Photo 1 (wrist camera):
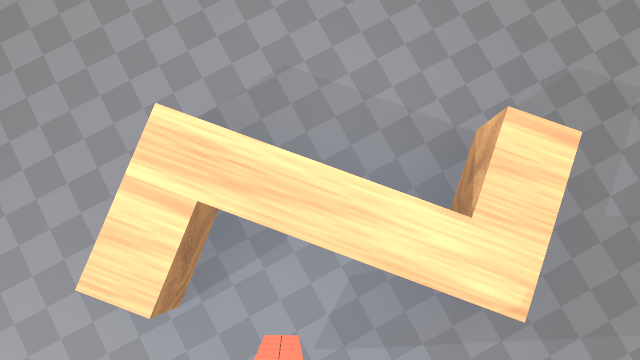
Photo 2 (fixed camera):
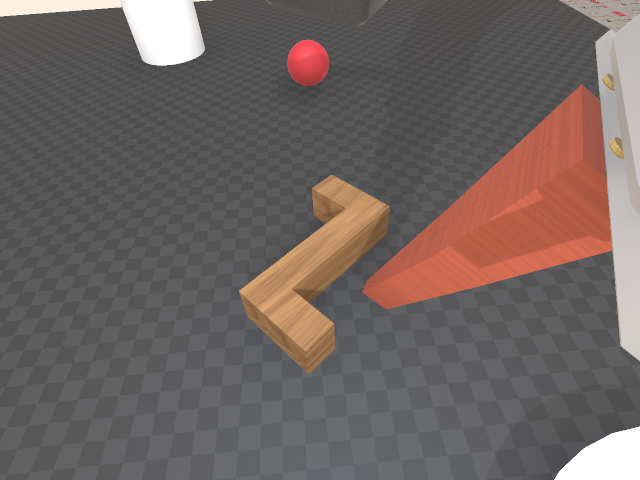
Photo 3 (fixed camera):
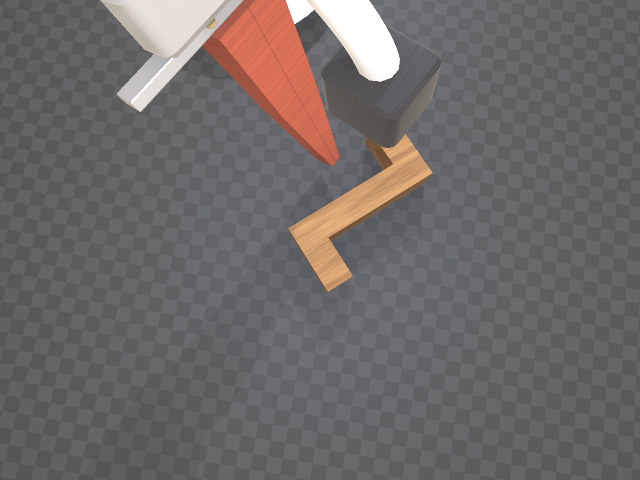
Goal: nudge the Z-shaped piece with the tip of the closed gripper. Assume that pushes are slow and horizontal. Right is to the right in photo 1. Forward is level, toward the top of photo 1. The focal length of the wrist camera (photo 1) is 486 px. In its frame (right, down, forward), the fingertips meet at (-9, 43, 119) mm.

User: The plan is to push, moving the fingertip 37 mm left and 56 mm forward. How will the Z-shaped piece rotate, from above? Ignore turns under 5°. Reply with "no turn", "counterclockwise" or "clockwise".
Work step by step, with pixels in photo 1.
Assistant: The push goes from (282, 355) to (144, 131).
In photo 1, it goes mostly up.
The center of mass is at (332, 212).
The push's line passes left of the center of mass.
Pushing up, left of the center of mass, turns it clockwise.
Answer: clockwise

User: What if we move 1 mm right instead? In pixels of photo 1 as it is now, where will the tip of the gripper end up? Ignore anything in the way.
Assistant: (287, 355)
